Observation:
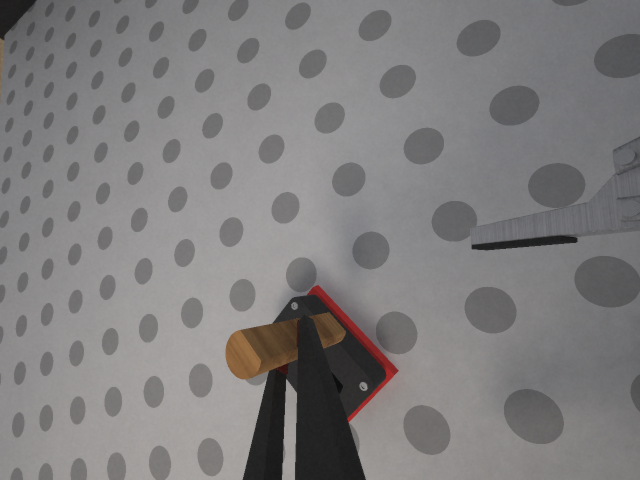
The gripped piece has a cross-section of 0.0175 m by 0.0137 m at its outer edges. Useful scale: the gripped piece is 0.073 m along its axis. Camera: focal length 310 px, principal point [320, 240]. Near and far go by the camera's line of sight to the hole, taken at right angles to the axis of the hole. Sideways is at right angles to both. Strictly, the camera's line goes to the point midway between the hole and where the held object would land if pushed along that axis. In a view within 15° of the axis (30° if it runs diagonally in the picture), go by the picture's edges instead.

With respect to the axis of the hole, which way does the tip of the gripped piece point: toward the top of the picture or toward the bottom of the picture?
Down

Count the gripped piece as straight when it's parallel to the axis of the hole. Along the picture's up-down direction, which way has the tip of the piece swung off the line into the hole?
Downward

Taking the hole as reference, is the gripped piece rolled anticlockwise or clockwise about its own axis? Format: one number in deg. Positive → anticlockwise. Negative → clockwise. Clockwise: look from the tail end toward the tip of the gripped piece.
-1

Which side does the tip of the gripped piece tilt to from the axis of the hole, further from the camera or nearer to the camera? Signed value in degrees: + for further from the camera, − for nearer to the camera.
1

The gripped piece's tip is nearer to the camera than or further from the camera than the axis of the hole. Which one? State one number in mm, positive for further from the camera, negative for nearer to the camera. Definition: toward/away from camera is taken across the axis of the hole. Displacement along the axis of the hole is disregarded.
-24

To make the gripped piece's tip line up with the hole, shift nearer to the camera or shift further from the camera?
Further
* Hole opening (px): [328, 381]
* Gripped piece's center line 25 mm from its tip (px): [309, 334]
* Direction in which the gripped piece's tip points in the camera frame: [0.48, 0.11, 0.87]
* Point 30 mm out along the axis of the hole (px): [302, 399]
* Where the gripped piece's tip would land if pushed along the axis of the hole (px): [340, 324]
